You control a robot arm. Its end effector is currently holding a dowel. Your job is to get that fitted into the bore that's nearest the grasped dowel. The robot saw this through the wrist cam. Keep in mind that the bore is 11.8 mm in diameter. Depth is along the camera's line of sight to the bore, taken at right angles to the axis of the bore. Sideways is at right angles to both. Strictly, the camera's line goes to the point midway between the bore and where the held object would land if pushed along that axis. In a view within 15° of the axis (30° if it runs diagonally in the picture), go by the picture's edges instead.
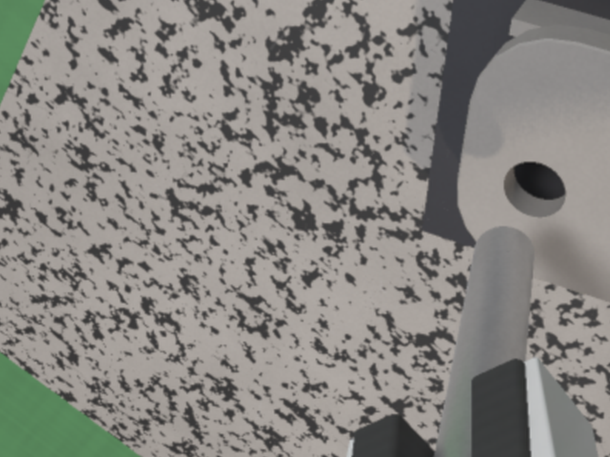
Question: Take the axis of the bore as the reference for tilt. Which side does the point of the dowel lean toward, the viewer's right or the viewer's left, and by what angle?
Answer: The viewer's left, 9°
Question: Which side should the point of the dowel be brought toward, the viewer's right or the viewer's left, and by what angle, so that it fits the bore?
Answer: The viewer's right, 9°
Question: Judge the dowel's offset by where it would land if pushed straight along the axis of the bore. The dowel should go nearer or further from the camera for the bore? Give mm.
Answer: Nearer, 0.9 mm.
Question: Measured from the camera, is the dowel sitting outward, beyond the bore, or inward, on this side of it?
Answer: Outward
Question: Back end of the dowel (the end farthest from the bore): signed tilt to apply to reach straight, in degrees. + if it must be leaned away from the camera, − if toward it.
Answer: 13°
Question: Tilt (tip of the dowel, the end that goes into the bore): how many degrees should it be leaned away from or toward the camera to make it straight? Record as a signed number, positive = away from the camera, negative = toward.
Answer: -13°
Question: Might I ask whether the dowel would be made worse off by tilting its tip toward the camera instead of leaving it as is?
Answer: No
